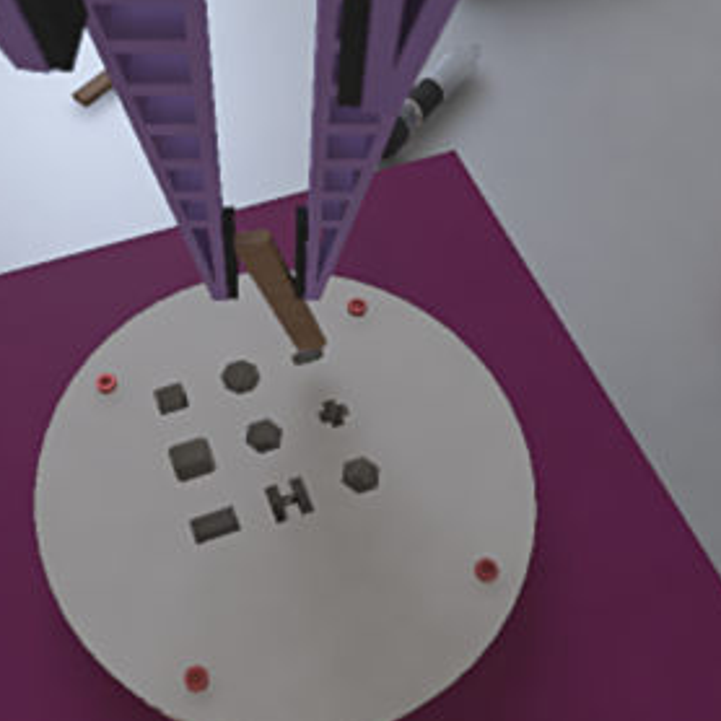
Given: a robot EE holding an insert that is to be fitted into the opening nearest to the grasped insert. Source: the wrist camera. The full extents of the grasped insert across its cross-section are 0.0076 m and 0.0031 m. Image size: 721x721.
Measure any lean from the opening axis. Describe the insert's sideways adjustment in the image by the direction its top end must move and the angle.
Right, 16°
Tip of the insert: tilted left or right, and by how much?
Right by 16°
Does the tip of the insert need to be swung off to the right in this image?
No.
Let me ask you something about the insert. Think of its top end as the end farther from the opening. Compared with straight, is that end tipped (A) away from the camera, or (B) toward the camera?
B
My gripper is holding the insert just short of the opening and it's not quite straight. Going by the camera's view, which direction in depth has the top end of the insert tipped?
Toward the camera
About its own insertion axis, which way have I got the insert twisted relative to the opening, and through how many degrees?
Clockwise, through 20 degrees.
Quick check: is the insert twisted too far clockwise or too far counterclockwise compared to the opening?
clockwise
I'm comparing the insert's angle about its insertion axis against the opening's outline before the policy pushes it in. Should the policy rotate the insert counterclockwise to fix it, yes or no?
Yes.
